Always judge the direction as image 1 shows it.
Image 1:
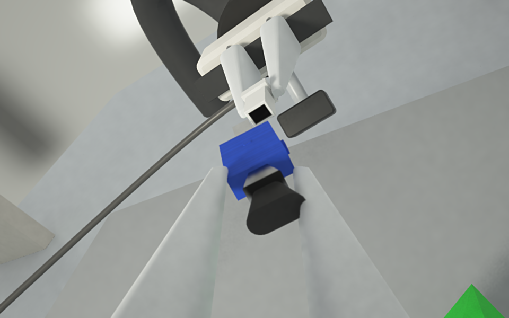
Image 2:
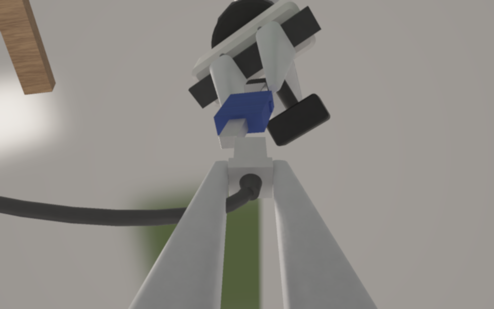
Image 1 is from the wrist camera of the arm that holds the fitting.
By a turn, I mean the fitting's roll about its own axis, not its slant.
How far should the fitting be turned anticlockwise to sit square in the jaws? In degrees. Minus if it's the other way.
-25
